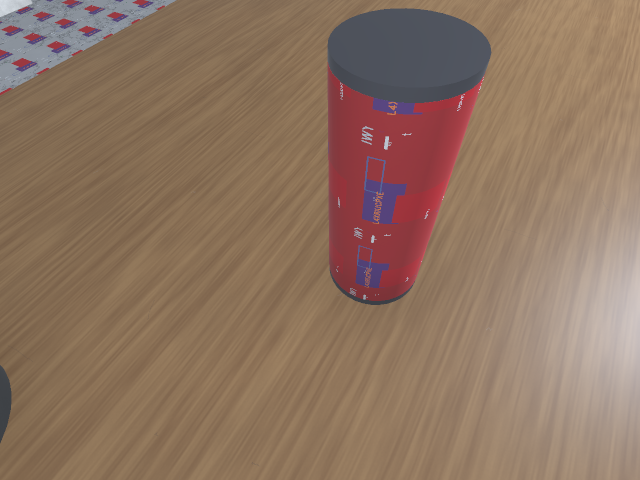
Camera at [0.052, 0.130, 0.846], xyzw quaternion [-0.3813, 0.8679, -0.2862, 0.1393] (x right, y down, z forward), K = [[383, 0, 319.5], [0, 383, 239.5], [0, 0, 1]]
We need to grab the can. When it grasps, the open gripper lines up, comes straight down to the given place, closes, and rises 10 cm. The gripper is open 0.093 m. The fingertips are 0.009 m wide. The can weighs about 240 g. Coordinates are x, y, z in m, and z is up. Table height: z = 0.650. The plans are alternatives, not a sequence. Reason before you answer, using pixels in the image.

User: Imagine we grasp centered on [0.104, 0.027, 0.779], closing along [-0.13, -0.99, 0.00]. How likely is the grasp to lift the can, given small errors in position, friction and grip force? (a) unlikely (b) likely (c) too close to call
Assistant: Open fingertips: [334, 149] and [551, 45]
Their height above the table: 0.129 m
Way in: clear.
The fingers overlap it by 0.005 m from their tips.
They meet a corner or a slope.
That's too steep for friction to hold.
Answer: a

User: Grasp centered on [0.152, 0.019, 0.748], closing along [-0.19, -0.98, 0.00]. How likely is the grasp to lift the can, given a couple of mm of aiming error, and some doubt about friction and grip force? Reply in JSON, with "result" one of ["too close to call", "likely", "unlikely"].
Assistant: Open fingertips: [263, 141] and [439, 73]
Their height above the table: 0.098 m
Way in: clear.
The fingers overlap it by 0.036 m from their tips.
They meet a corner or a slope.
That's too steep for friction to hold.
Answer: {"result": "unlikely"}
